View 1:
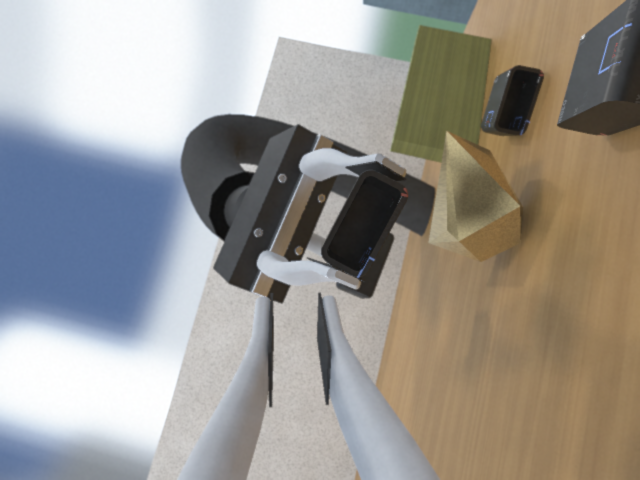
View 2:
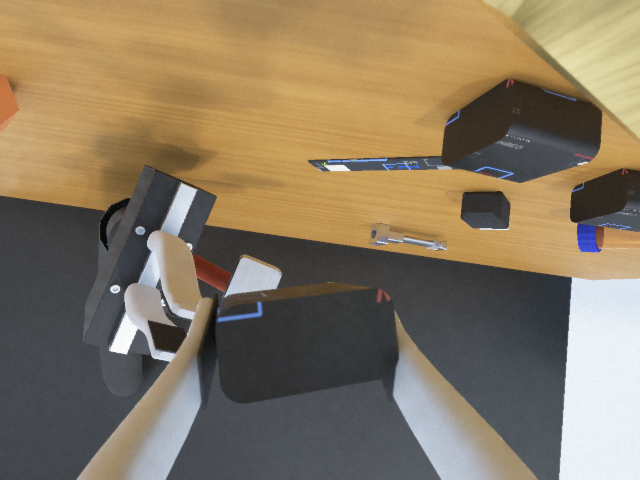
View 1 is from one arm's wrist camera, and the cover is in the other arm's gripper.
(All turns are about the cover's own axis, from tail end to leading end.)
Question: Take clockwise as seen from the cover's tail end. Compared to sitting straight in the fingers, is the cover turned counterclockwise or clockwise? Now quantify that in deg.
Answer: Counterclockwise, 5 degrees
